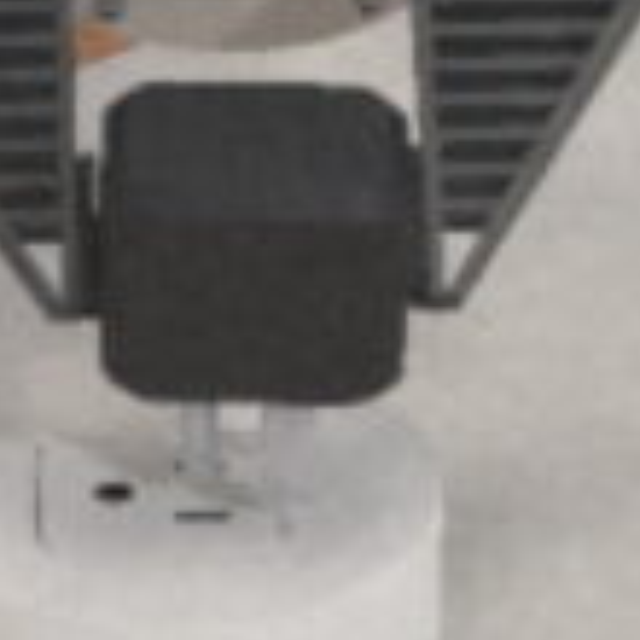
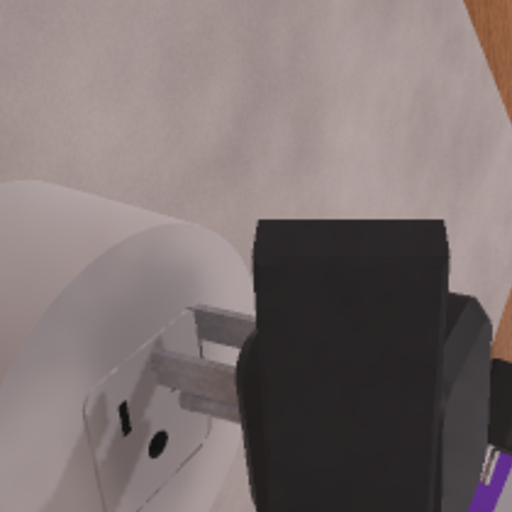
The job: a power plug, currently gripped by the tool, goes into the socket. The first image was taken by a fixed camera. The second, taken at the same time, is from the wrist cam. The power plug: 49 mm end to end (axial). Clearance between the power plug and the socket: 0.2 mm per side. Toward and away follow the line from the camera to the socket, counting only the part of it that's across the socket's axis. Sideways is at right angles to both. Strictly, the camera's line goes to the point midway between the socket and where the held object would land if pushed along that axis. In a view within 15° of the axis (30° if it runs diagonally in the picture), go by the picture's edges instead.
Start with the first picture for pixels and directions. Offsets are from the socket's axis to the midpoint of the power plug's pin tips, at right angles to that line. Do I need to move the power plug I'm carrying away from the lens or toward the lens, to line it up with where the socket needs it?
I need to move it away from the lens.
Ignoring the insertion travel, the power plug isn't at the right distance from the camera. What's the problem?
It's too close to the camera.
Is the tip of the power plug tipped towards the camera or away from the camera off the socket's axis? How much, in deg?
6 deg away
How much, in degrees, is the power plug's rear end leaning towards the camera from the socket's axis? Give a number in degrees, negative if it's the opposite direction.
6
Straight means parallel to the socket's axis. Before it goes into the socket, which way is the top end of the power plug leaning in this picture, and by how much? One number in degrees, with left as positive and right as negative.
-2°
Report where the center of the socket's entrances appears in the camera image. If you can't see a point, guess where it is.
(160, 491)
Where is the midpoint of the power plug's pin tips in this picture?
(245, 472)
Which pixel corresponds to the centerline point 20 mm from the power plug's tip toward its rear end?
(250, 340)
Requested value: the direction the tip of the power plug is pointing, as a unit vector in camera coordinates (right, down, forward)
[-0.05, 0.75, 0.66]
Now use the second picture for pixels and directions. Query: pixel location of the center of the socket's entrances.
(153, 419)
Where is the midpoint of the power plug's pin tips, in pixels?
(179, 367)
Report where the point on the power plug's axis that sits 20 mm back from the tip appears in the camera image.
(287, 394)
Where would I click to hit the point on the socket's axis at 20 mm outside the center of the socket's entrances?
(250, 458)
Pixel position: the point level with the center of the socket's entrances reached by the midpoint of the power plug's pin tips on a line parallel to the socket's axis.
(158, 359)
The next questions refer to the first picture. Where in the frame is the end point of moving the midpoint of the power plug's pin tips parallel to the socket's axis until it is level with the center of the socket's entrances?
(245, 503)
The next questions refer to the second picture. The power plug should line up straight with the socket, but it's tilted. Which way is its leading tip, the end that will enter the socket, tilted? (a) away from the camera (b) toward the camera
b
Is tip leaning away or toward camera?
toward
